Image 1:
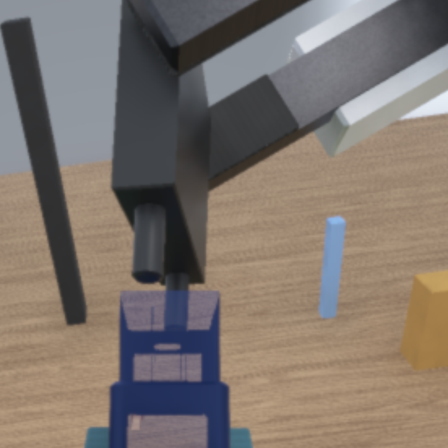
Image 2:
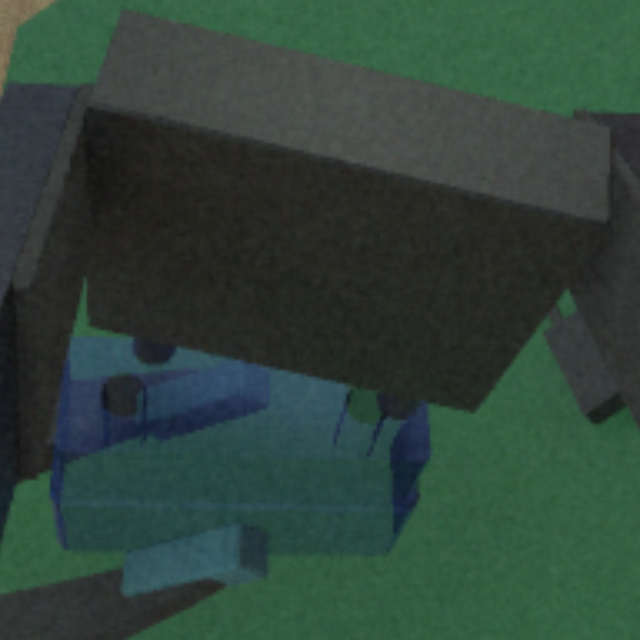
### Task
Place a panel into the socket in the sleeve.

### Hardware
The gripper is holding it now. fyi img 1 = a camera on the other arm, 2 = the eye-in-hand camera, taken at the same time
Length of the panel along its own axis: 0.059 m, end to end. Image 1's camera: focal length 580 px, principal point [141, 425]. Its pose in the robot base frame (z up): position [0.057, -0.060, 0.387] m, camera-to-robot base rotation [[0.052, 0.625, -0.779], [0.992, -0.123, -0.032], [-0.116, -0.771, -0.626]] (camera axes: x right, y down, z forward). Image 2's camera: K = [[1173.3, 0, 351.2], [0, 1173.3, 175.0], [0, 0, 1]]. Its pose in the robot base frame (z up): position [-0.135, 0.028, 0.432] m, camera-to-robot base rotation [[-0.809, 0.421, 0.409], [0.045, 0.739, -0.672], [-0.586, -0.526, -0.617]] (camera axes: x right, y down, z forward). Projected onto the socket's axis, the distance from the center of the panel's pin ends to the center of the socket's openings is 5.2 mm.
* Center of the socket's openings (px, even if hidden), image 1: [168, 329]

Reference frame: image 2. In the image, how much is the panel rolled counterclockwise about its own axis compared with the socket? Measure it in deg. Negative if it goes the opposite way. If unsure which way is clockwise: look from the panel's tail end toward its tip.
-10.4
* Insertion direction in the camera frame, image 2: [-0.15, 0.57, 0.81]

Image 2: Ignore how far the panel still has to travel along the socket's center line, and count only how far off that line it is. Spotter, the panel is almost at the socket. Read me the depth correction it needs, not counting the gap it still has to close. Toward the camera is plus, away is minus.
+1.7 mm
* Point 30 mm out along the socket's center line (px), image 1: [169, 187]
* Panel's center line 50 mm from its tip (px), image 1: [173, 89]

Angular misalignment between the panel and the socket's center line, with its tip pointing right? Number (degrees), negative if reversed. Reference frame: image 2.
-2.3

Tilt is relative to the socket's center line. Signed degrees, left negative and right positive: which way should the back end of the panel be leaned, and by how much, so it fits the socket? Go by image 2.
-2.3°
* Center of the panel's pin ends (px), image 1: [163, 308]

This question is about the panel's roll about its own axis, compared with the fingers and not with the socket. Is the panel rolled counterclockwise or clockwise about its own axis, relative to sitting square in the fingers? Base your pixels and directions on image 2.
Clockwise
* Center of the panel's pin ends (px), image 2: [276, 374]
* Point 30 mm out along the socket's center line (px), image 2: [269, 287]
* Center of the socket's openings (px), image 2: [248, 398]
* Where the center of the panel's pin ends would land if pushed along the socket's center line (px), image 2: [272, 391]
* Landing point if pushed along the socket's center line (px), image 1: [163, 333]
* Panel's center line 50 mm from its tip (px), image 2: [345, 167]

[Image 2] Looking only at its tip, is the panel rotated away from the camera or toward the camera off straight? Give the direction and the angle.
Away from the camera, 1.9°

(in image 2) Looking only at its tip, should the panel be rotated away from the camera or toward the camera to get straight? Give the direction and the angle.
Toward the camera, 1.9°

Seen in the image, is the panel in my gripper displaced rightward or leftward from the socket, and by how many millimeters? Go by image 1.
Leftward, 1.1 mm

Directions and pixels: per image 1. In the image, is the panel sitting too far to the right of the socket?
No
